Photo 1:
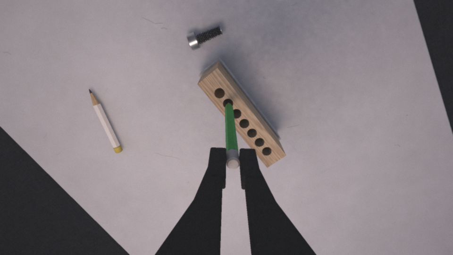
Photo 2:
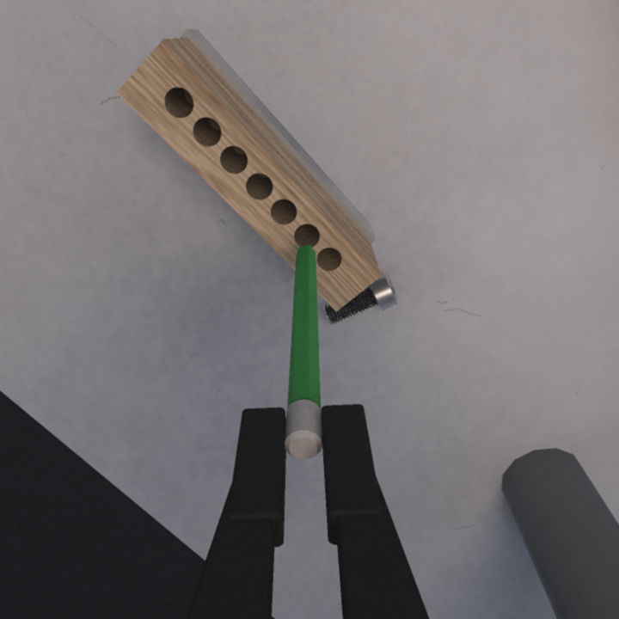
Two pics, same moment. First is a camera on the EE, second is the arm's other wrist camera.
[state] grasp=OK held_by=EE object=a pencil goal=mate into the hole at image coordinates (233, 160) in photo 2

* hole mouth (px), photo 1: [252, 133]
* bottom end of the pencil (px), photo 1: [228, 102]
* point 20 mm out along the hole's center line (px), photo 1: [253, 141]
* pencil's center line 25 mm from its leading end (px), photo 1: [229, 110]
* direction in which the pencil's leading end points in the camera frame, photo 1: [-0.01, -0.37, 0.93]
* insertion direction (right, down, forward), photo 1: [0.00, -0.37, 0.93]
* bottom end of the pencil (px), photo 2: [306, 240]
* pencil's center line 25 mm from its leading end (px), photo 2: [305, 264]
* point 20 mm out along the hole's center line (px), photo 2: [227, 172]
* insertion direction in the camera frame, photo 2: [-0.01, -0.46, 0.89]
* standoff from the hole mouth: 1.2 mm
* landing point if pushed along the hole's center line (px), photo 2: [306, 239]
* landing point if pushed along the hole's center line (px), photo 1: [228, 102]
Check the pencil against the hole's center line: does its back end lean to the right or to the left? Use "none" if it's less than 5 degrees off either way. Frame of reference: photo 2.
none
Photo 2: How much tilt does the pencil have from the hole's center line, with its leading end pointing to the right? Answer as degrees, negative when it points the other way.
1
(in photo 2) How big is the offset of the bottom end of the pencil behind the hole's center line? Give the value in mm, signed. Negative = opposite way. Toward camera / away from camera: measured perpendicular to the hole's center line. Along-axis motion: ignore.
25.3
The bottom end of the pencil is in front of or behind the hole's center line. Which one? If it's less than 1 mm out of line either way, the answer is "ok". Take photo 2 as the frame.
behind
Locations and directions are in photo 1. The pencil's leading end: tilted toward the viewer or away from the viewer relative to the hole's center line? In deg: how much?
0 degrees
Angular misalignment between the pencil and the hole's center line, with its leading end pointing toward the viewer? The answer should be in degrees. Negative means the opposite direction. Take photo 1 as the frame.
0
